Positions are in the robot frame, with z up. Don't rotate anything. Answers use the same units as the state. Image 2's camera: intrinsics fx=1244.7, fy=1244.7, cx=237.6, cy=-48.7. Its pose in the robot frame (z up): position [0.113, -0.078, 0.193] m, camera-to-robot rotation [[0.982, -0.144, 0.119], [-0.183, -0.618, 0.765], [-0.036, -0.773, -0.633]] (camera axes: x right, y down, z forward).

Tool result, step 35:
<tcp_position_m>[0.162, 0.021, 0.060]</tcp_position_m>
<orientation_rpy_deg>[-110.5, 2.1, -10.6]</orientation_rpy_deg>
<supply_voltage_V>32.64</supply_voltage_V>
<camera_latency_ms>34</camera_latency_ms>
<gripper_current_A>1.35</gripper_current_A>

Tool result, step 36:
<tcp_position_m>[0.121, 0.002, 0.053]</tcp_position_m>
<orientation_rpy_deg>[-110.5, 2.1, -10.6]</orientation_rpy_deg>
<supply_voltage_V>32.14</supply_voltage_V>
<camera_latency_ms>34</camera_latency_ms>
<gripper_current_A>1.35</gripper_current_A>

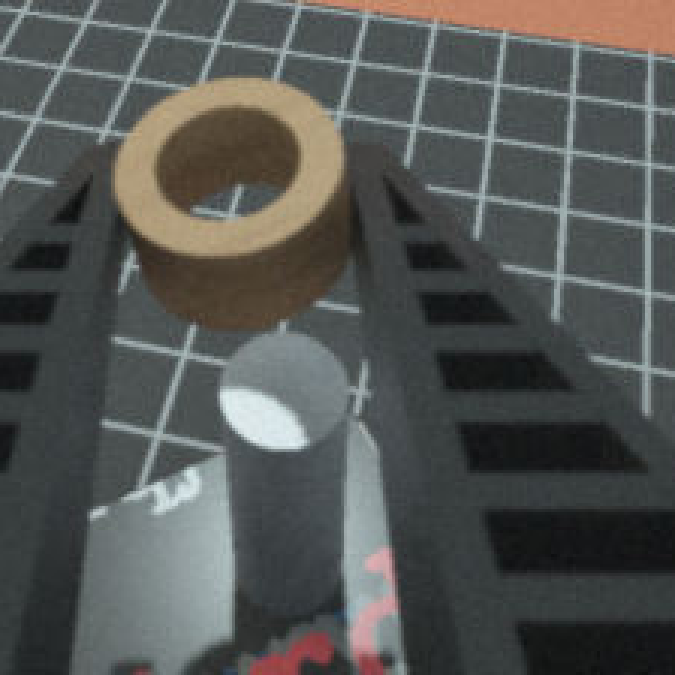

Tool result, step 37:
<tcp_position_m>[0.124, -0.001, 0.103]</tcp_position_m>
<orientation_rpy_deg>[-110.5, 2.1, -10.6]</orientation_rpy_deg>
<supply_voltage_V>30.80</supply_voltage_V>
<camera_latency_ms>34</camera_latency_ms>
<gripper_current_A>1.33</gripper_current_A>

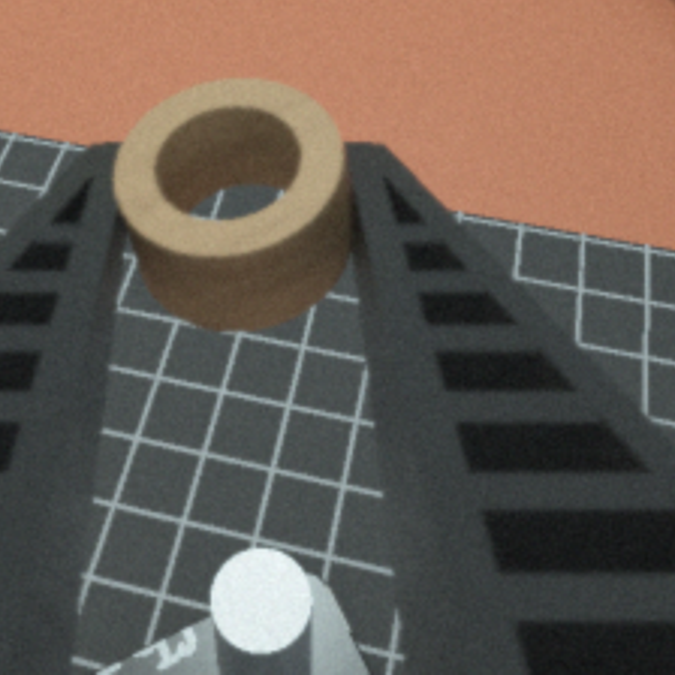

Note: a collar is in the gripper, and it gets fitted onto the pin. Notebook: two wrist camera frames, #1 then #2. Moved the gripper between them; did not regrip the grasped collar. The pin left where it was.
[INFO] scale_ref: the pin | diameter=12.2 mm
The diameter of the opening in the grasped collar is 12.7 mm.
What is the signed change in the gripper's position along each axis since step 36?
[0.003, -0.003, 0.050]
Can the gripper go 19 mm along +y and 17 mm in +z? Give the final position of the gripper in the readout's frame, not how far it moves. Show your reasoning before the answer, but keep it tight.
Now at [0.124, -0.001, 0.103]
Move by [0.000, 0.019, 0.017]
x: 0.124 + 0.000 = 0.124
y: -0.001 + 0.019 = 0.018
z: 0.103 + 0.017 = 0.120
So: [0.124, 0.018, 0.120]
